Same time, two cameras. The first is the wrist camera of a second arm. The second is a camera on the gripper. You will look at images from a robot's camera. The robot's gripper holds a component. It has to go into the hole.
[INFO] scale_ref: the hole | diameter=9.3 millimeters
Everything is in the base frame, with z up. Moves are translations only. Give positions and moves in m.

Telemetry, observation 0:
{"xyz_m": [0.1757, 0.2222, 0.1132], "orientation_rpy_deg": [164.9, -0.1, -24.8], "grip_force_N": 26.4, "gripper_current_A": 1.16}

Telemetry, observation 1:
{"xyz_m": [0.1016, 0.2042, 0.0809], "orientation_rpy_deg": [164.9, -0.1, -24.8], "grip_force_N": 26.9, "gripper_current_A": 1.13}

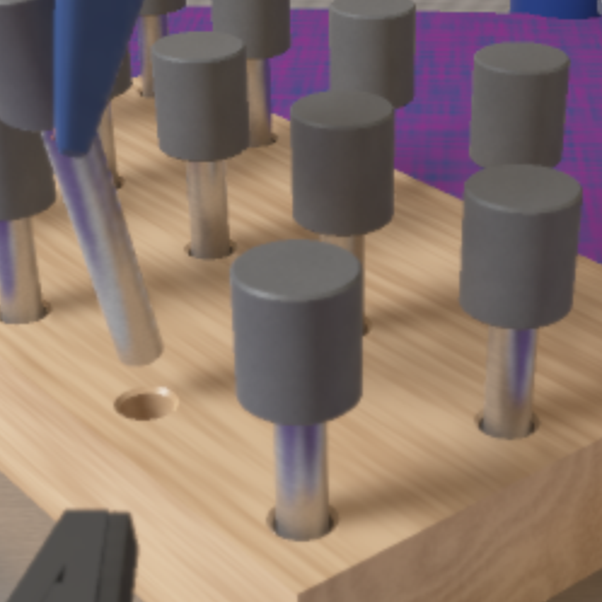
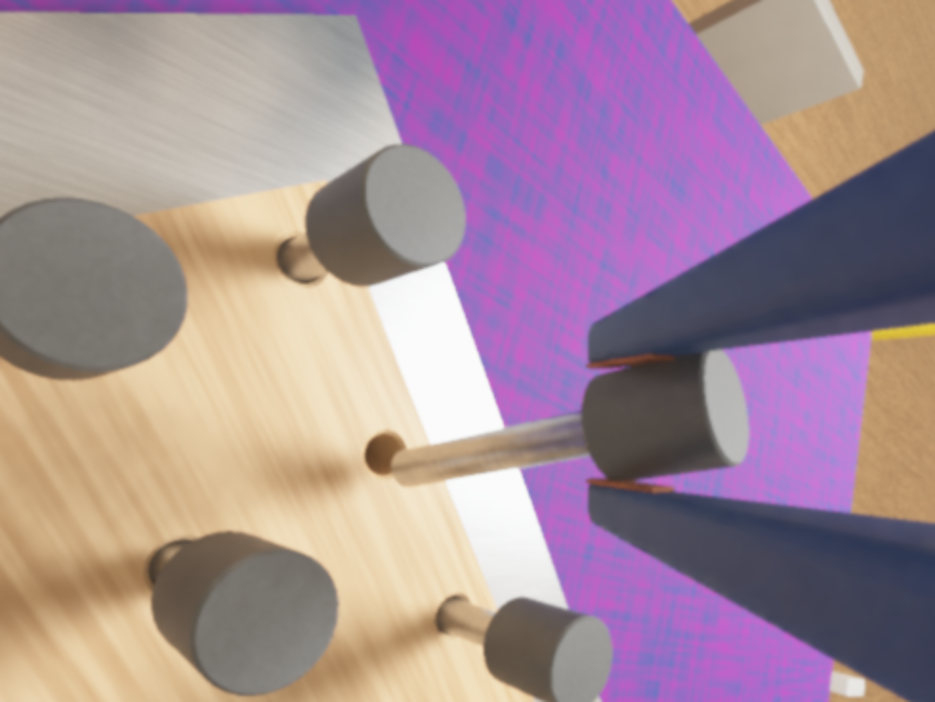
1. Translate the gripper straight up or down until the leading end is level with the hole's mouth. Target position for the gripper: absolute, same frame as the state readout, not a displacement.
[0.1016, 0.2042, 0.0731]

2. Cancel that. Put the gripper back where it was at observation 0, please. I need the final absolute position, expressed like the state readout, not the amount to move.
[0.1757, 0.2222, 0.1132]

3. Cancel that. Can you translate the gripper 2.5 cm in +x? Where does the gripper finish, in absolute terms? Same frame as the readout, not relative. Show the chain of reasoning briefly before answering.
Now at [0.1016, 0.2042, 0.0809]
Move by [0.0250, 0.0000, 0.0000]
x: 0.1016 + 0.0250 = 0.1266
y: 0.2042 + 0.0000 = 0.2042
z: 0.0809 + 0.0000 = 0.0809
Answer: [0.1266, 0.2042, 0.0809]
